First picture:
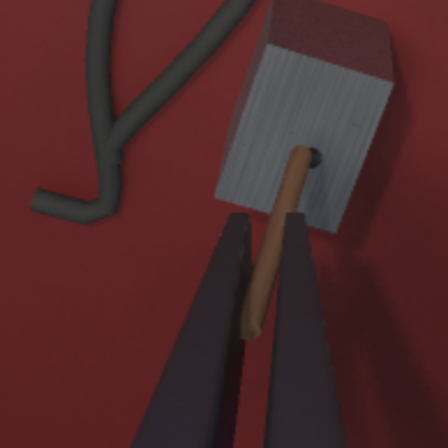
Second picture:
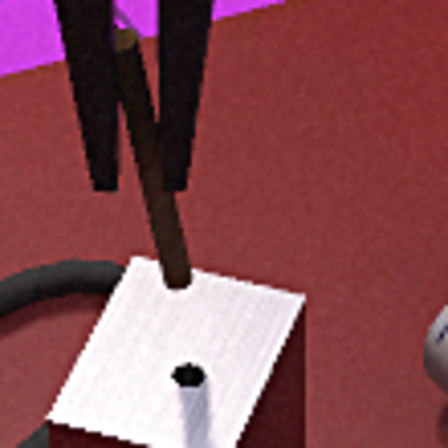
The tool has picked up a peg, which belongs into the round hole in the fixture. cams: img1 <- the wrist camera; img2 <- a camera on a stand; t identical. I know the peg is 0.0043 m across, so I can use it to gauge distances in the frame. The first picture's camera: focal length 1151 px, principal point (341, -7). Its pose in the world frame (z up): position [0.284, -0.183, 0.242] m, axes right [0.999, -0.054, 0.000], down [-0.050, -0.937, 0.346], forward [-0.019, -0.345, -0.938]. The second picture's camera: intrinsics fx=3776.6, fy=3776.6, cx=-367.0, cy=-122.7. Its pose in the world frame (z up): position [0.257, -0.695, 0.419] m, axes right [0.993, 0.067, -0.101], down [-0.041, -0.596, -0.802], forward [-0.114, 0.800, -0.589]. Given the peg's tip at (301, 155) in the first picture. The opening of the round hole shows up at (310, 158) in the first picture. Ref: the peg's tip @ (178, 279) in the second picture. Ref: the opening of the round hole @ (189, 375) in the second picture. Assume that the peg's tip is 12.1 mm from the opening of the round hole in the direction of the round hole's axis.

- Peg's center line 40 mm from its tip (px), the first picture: (258, 291)
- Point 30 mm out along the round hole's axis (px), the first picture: (306, 238)
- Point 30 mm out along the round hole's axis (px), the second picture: (186, 219)
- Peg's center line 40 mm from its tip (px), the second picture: (132, 84)
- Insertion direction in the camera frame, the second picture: [0.10, 0.80, 0.59]
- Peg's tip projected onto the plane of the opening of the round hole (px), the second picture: (179, 340)
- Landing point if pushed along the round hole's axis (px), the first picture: (303, 126)
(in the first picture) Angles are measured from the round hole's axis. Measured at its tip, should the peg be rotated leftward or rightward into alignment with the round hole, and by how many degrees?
Leftward, 8°
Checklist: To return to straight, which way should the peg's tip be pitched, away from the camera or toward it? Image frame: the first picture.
The tip should be pitched 6° away from the camera.
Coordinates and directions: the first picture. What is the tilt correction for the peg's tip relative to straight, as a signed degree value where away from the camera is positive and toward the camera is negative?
+6°
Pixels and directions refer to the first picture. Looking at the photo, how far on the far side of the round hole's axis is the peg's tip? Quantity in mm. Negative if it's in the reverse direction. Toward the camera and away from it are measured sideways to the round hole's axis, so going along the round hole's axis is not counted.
-7
